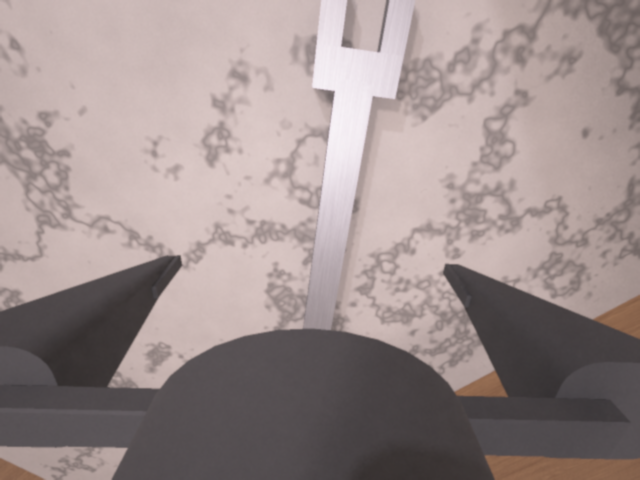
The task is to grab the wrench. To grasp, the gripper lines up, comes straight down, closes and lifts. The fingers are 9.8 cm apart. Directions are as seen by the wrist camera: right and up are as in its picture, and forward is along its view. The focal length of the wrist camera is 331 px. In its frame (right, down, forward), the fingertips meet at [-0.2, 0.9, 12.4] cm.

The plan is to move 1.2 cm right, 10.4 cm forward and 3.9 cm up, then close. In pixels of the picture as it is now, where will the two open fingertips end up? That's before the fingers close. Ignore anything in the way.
[262, 194] and [404, 199]

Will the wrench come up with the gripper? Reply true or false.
true

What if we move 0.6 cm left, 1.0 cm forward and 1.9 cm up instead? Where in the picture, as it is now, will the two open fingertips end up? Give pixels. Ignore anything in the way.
[176, 212] and [419, 220]

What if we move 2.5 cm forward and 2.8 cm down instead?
[205, 318] and [422, 324]
